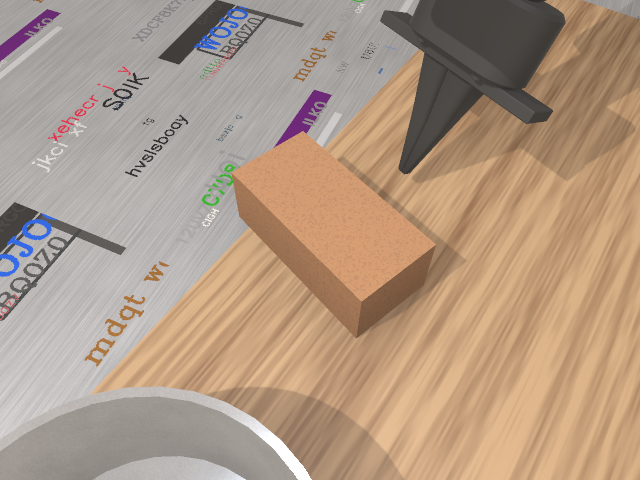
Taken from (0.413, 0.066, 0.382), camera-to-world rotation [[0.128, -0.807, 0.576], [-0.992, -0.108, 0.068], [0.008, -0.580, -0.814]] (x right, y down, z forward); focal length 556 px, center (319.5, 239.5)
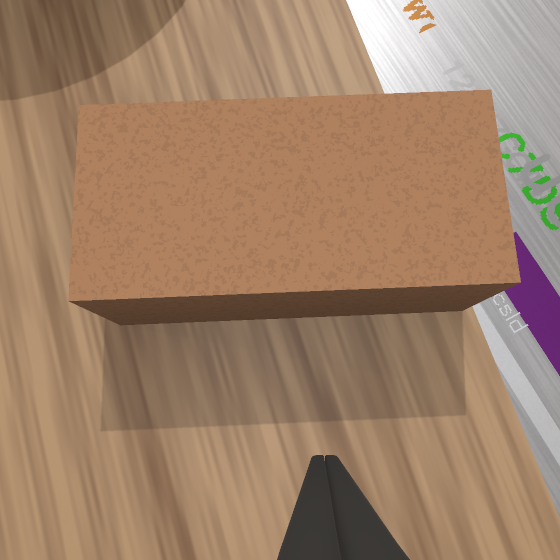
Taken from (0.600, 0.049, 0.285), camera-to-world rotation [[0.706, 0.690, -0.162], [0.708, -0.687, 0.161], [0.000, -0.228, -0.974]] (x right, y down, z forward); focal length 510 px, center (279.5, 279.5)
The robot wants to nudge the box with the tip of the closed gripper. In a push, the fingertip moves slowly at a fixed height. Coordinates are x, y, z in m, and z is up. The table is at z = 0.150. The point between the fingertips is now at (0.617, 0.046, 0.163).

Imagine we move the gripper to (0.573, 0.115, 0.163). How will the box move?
It slides, and turns counterclockwise by about 45° (seen from above).

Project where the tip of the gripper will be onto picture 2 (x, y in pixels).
(385, 140)

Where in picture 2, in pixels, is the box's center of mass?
(289, 218)

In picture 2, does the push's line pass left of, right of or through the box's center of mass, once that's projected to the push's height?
Right of it
